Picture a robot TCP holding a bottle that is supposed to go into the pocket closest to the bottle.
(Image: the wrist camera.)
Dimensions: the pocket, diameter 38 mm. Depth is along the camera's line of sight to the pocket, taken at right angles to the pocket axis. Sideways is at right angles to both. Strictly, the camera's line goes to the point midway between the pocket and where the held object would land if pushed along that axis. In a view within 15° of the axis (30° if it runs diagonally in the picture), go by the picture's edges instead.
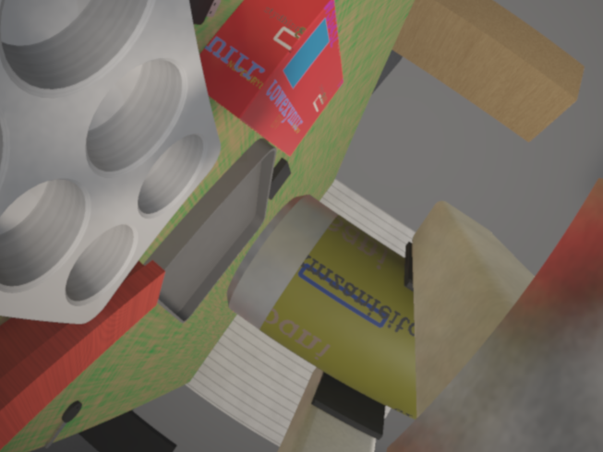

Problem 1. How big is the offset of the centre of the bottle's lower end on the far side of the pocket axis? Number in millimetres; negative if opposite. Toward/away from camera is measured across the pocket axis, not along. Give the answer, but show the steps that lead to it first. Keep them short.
Leading end at (263, 247), pocket at (139, 120)
Gap along the axis ≈ 52.5 mm
Pushed straight in, it lands at (118, 125)
Its miss has a component of 13.7 px closer to the camera
Scale that way ≈ 1.91 px/mm
Offset = 13.7 / 1.91 = 7.2 mm
So: -7.2
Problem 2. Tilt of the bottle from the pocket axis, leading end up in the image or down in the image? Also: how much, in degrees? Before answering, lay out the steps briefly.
Leading end at (263, 247)
30 mm back along its center line: (369, 317)
If it were straight, that would be at (369, 317)
The difference has a component of 0.0 px up in the image
At about 4.12 px/mm, that's 0.0 / 4.12 = 0.0 mm
Its rear end leans asin(0.0 / 30) = 0° that way
So: 0°
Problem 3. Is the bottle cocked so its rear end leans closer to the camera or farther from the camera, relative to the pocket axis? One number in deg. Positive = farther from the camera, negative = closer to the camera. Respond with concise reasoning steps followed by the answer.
If it were straight, the bottle would be seen about 82° from end-on
It's seen about 82° from end-on
Its rear end leans 82 - 82 = 0°
So: 0
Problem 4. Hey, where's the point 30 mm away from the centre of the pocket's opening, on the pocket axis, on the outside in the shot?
(212, 182)
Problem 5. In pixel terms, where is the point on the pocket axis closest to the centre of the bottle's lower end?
(278, 232)
